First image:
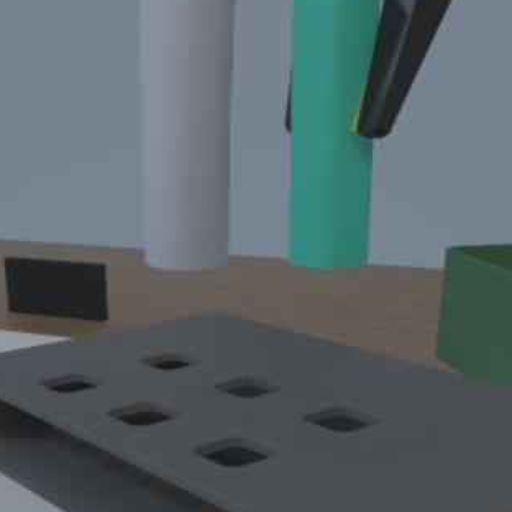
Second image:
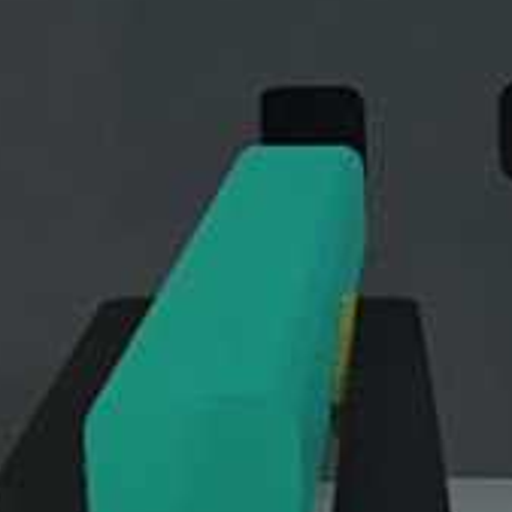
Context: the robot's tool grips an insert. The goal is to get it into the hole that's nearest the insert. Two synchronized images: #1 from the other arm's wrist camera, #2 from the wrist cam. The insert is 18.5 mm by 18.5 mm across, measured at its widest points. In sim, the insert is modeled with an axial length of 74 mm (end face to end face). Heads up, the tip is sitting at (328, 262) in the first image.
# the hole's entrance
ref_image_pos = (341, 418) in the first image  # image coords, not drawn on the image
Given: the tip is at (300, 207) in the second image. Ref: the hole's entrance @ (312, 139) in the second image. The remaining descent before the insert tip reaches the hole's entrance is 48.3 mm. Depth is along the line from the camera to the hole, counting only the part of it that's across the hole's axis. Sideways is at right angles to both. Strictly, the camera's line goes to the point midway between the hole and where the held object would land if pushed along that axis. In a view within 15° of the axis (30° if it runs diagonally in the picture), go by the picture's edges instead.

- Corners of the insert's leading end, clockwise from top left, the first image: (284, 262), (328, 256), (372, 262), (327, 269)
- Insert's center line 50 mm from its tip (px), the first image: (333, 76)
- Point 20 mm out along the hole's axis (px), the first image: (345, 356)
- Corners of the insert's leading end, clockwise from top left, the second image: (235, 145), (363, 145), (365, 267), (239, 267)
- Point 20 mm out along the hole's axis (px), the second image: (295, 173)
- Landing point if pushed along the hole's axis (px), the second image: (339, 118)
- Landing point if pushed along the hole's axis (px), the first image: (320, 416)

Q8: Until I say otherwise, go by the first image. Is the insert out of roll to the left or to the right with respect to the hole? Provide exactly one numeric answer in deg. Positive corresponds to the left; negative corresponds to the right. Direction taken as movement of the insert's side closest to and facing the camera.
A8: 2

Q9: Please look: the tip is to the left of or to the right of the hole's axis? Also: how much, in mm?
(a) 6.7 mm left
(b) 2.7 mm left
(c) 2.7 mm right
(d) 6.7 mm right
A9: a

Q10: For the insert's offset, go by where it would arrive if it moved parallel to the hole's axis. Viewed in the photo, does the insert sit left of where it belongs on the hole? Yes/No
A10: Yes

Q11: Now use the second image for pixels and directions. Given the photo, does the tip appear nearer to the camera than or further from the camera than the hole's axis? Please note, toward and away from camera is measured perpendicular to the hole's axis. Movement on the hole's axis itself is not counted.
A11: Nearer

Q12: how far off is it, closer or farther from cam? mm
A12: closer, 6.0 mm
